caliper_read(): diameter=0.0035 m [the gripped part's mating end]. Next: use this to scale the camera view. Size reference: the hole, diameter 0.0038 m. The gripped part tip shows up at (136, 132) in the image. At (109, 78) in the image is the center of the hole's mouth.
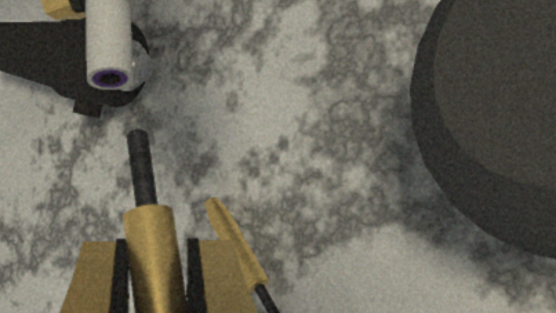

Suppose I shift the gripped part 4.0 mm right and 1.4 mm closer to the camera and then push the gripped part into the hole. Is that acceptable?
No. That move goes the wrong way. Tilt the gripped part's back end 5° left, pivoting on its tip. Move the gripped part 4.0 mm left and 1.4 mm closer to the camera. Then push it straight in.
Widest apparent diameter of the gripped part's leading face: 15 px
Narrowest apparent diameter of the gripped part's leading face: 7 px
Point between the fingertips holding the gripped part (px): (157, 267)
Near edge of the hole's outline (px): (109, 72)
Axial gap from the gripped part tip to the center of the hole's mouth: 9.0 mm
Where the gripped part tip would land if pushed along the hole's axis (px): (134, 82)
